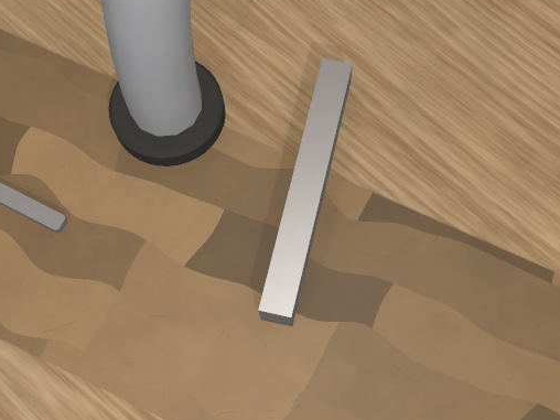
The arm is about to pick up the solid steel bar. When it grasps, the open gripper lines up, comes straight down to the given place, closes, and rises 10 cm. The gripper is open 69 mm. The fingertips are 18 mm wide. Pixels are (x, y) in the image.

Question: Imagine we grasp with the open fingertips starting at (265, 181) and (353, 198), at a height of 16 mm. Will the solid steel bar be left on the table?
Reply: No.
